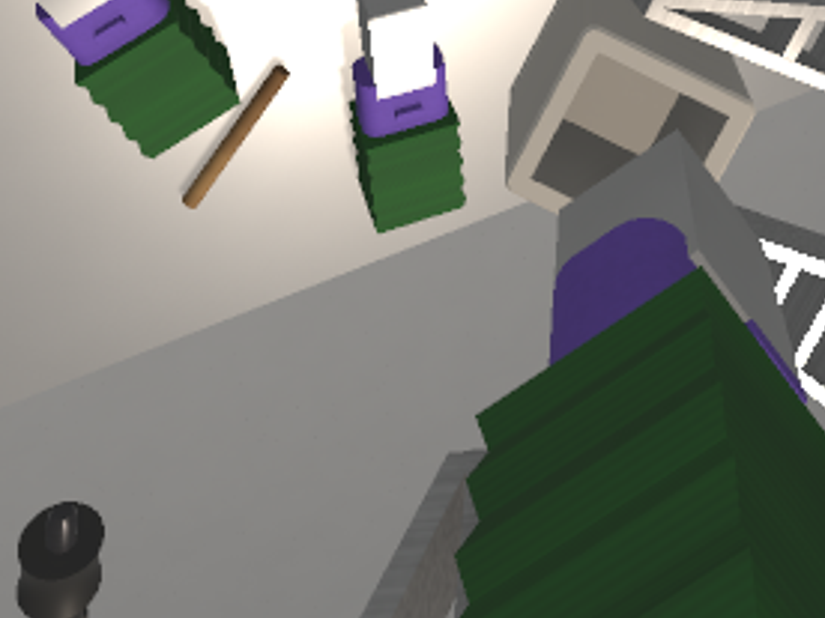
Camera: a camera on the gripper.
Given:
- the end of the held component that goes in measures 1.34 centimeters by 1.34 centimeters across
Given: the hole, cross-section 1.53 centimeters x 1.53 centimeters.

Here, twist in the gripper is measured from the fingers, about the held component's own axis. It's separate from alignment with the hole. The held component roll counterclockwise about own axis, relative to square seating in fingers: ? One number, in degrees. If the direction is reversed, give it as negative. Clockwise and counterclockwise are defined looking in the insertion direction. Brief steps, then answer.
Across its tip, its midline runs from [604, 261] to [716, 185]
Square in the fingers, that would run from [591, 227] to [729, 219]
So it's rolled about 31° counterclockwise
Final answer: +31
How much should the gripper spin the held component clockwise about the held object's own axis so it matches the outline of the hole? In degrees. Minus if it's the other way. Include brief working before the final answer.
Across its tip, its midline runs from [604, 261] to [716, 185]
Matched to the hole, that would run from [628, 281] to [692, 164]
So it's rolled about 27° clockwise
Final answer: -27
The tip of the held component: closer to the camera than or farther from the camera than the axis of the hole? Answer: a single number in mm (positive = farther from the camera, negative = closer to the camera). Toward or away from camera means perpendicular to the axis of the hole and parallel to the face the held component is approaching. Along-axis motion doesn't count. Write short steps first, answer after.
Tip at [660, 223], hole at [629, 147]
Gap along the axis ≈ 13.1 mm
Pushed straight in, it lands at [647, 158]
Its miss has a component of 13.3 px farther from the camera
Scale that way ≈ 9.24 px/mm
Offset = 13.3 / 9.24 = 1.4 mm
Final answer: +1.4
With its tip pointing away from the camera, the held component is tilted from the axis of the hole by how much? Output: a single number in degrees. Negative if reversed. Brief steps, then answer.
Tip at [660, 223]
30 mm back along its center line: [685, 445]
If it were straight, that would be at [705, 454]
The difference has a component of 12.3 px closer to the camera
At about 13.83 px/mm, that's 12.3 / 13.83 = 0.9 mm
Its back end leans asin(0.9 / 30) = 2° that way, so its tip points farther from the camera
Final answer: +2
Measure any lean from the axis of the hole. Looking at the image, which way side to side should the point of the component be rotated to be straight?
Left
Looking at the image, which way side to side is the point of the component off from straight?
Right
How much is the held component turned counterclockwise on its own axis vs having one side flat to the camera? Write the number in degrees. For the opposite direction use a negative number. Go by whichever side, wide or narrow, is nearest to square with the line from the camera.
+29
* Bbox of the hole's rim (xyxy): [530, 51, 729, 241]
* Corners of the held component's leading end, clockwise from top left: [563, 207], [676, 130], [756, 239], [644, 314]
